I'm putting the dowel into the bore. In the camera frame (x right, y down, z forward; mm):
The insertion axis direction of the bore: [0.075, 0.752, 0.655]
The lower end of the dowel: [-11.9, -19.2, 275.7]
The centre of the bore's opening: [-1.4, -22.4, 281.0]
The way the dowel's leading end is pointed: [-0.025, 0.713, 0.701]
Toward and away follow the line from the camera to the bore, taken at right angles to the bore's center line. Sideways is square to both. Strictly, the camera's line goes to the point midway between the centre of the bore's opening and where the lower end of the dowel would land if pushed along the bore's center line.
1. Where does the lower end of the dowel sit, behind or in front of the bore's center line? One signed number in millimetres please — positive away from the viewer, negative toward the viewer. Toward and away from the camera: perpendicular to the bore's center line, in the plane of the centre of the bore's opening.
-5
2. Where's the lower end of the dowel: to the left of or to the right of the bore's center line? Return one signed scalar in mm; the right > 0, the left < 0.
-11
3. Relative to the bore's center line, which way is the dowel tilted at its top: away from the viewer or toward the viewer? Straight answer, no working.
toward
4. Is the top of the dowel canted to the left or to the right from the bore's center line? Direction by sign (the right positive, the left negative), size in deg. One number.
5
